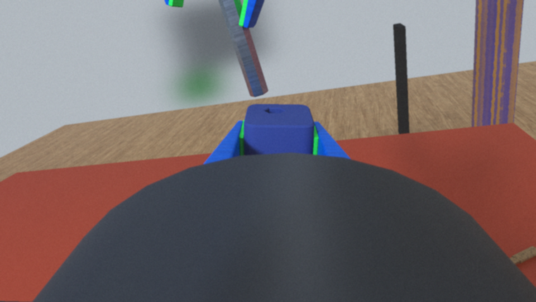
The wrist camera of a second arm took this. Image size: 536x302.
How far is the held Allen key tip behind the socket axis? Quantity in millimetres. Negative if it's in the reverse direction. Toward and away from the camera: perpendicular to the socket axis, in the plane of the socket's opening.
1
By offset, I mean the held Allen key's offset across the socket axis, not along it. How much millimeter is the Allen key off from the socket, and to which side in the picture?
7 mm to the left
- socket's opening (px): x=274, y=110
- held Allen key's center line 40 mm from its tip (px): x=231, y=8
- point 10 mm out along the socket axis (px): x=274, y=89
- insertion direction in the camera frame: [-0.01, 0.92, 0.38]
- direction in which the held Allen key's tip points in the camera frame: [0.30, 0.89, 0.35]
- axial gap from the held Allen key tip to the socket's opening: 8 mm
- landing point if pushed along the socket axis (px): x=259, y=109
